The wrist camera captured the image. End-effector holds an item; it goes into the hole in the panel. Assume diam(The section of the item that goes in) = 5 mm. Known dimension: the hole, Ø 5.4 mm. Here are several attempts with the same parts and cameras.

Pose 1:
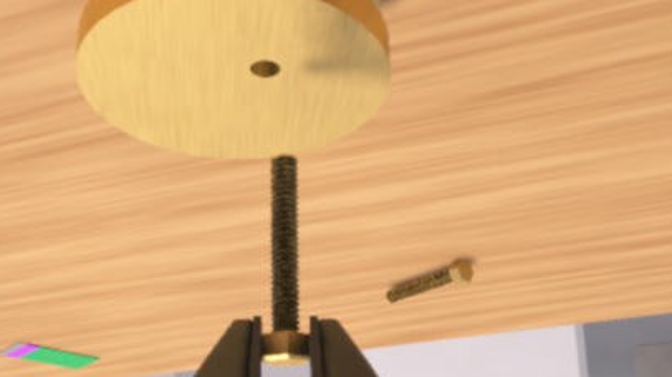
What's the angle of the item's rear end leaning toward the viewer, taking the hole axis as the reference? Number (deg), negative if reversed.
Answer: -6

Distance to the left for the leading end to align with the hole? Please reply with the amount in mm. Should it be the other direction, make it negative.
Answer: +3.2
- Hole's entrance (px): [265, 69]

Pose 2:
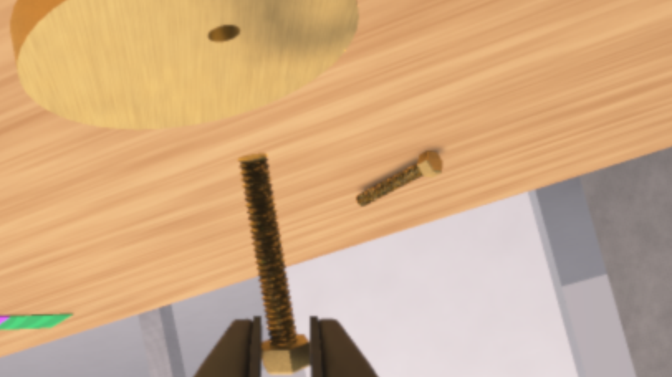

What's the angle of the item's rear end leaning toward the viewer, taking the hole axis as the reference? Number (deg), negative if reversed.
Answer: -28

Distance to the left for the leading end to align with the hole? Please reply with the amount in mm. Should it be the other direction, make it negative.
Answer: +0.2
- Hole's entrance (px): [224, 33]

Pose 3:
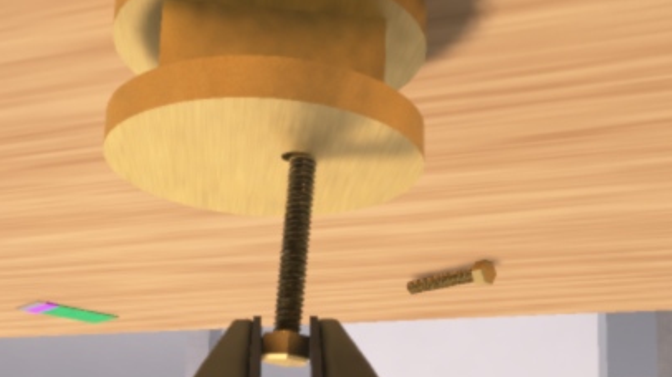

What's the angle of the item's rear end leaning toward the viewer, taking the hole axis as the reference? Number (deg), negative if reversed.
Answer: 0

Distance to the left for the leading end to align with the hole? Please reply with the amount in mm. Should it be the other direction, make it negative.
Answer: +1.2
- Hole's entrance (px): [296, 157]

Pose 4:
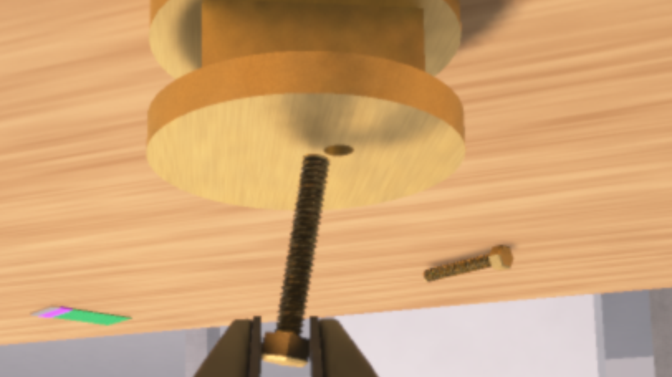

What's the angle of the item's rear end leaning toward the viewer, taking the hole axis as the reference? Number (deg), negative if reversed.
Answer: -2

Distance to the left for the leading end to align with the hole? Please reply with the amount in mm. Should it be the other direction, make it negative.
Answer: -3.8
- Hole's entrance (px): [338, 150]

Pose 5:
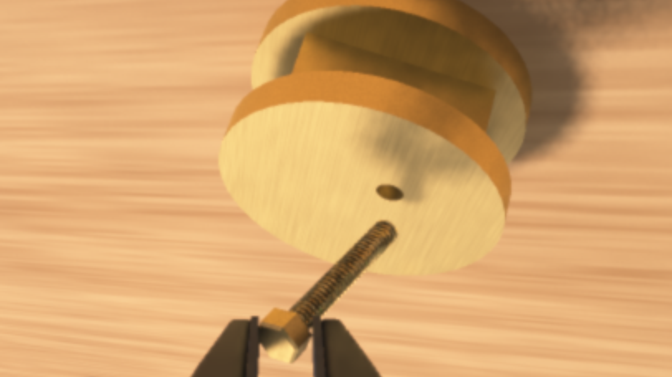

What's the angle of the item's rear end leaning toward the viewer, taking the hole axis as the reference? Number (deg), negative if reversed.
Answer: +16

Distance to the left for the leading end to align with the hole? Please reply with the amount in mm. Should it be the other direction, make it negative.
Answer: +1.4
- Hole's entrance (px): [389, 192]

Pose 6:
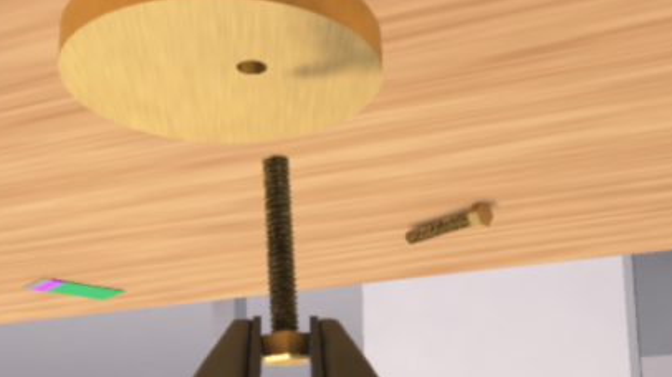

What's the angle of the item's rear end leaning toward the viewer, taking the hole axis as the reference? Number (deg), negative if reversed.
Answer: 0

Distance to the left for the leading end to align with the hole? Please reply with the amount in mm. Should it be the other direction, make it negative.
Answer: +4.0
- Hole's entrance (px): [251, 67]
